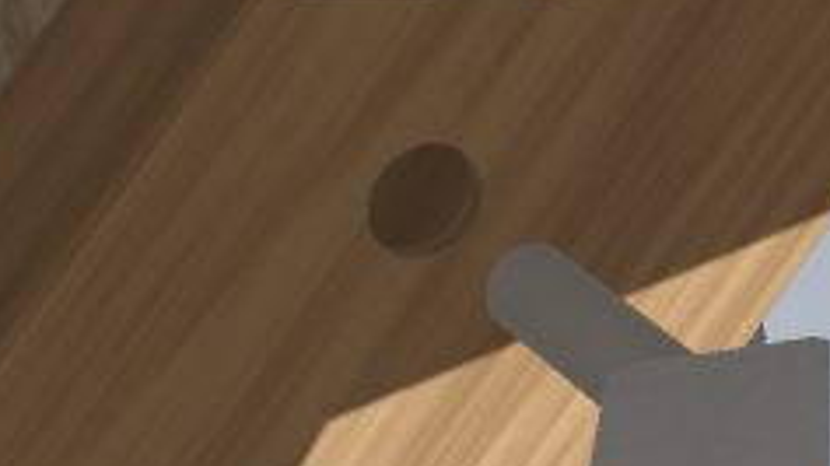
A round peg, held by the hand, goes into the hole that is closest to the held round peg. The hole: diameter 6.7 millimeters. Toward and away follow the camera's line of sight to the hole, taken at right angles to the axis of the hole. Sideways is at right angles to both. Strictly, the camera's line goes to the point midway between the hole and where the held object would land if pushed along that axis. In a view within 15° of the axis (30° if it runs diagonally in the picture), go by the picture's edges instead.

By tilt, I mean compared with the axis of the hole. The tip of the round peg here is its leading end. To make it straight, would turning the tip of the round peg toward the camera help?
Yes

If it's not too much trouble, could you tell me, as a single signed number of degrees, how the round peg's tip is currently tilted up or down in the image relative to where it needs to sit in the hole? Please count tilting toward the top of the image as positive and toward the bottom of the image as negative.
-2°

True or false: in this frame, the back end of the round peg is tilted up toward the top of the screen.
True

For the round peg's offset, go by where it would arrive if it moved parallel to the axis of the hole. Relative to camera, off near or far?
Far
